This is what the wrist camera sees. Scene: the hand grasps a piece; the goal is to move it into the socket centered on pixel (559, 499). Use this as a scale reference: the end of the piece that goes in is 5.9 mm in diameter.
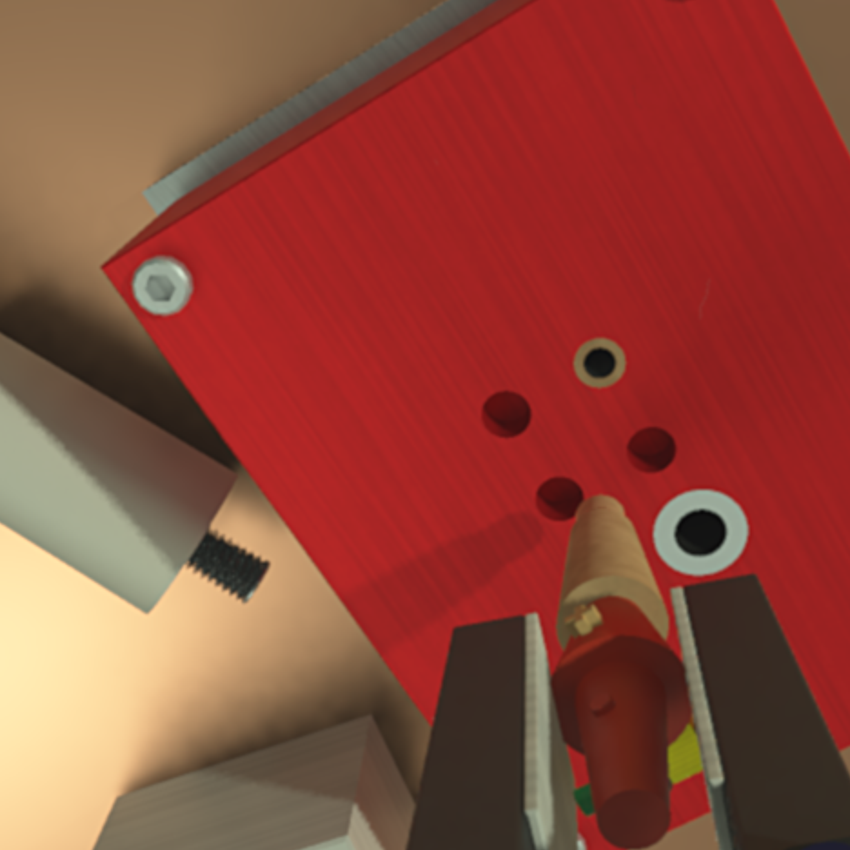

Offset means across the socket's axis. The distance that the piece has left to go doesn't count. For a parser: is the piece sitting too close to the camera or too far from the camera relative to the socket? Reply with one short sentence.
It is too close to the camera.
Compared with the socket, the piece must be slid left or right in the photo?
Left
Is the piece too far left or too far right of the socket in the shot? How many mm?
Right, 5 mm
